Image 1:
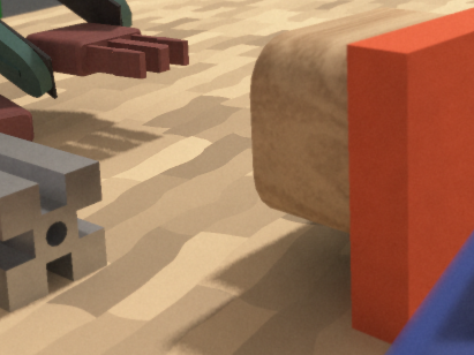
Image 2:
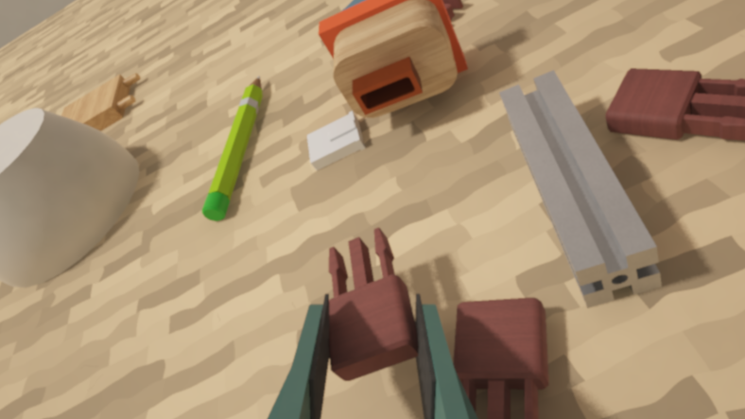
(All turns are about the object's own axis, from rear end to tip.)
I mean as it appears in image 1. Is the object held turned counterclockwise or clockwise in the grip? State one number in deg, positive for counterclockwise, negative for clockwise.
-26
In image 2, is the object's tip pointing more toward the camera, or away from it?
Away
